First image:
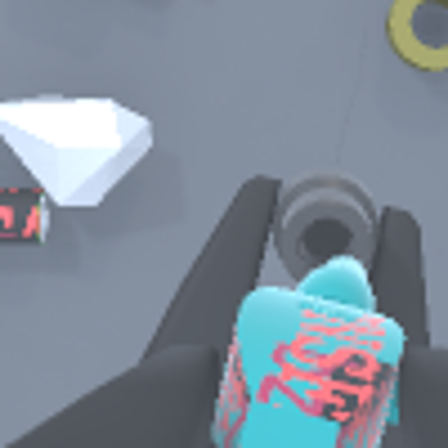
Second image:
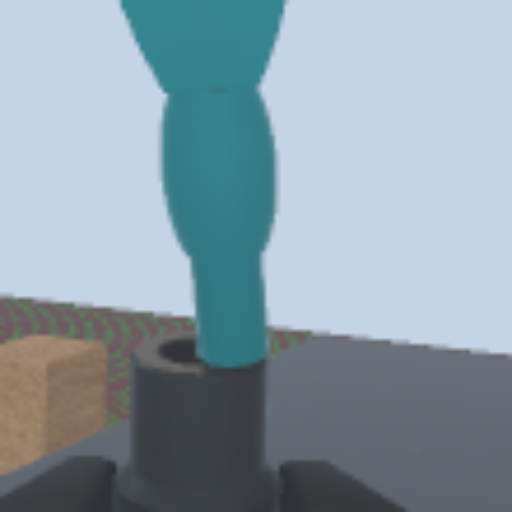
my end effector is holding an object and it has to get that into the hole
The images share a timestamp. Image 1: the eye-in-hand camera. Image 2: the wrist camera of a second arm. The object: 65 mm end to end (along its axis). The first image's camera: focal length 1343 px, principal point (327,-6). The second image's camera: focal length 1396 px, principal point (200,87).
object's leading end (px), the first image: (343,279)
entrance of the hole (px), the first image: (326,246)
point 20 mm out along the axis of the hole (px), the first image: (328,278)
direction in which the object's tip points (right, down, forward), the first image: [0.09, -0.01, 1.00]
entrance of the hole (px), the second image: (199,350)
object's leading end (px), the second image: (234,354)
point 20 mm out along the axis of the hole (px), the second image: (201,142)
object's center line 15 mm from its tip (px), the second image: (221,195)
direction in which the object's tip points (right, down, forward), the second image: [0.08, 0.98, 0.17]
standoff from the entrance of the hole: 1.0 mm
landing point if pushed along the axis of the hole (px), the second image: (234,364)
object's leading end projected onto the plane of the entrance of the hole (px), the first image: (343,277)

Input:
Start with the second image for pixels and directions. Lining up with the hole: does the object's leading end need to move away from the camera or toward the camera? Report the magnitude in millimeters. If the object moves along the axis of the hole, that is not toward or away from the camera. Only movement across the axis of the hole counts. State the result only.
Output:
3.6 mm away

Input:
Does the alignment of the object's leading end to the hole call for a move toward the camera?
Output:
no

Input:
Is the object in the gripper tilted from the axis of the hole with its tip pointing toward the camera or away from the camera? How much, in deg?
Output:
1° away

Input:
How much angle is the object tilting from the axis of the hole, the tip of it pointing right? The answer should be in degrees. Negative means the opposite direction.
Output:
5
